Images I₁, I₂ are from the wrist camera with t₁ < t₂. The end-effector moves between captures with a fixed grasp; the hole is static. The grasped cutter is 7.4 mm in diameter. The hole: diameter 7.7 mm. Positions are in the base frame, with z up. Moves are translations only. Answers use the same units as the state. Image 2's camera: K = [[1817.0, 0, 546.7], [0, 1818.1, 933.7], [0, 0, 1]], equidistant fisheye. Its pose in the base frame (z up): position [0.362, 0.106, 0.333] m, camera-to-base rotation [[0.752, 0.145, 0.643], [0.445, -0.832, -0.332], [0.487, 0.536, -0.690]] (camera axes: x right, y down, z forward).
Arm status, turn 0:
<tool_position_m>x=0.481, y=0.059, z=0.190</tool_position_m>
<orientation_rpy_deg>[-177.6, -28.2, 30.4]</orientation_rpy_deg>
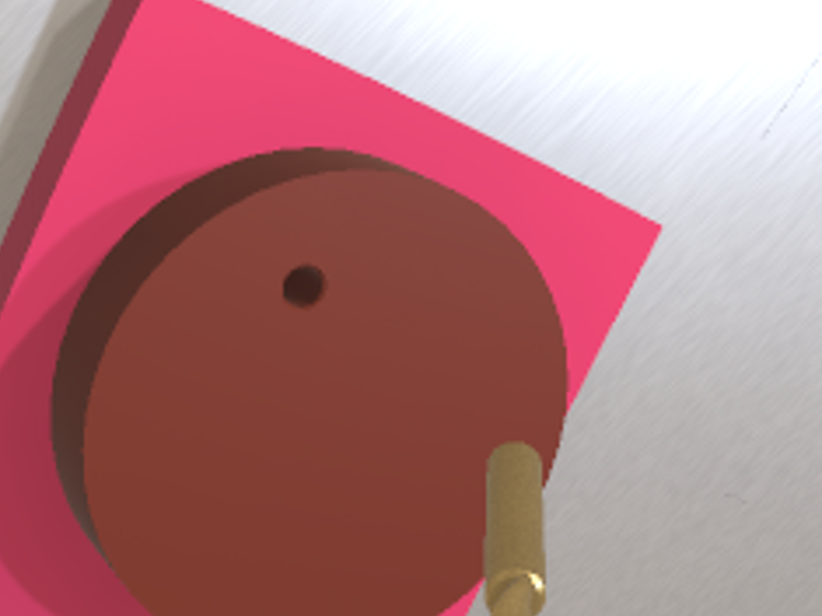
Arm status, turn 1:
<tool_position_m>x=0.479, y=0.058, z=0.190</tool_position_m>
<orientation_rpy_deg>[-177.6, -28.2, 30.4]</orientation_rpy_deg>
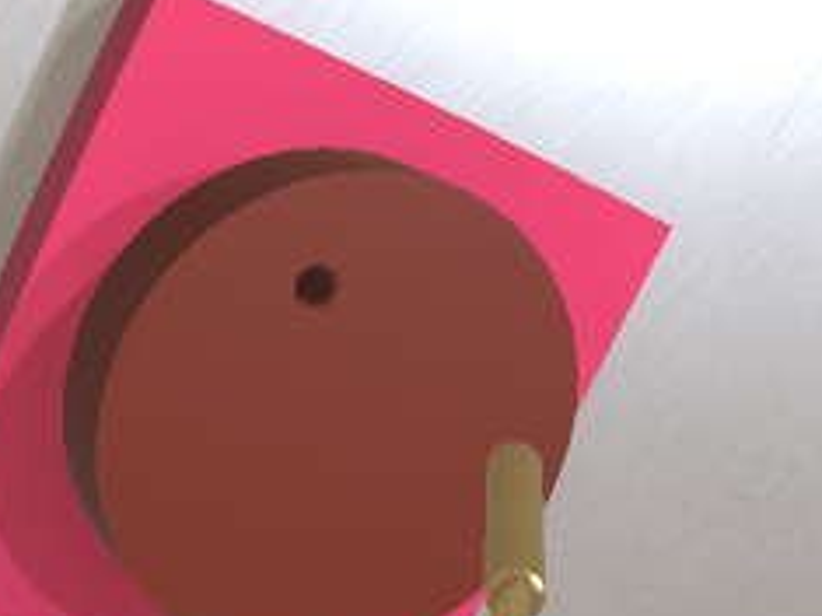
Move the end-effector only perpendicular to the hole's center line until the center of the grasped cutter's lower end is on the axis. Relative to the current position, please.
x=0.008, y=0.004, z=0.000
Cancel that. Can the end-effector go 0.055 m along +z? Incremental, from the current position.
x=0.000, y=0.000, z=0.055
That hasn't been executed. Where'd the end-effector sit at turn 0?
x=0.481, y=0.059, z=0.190
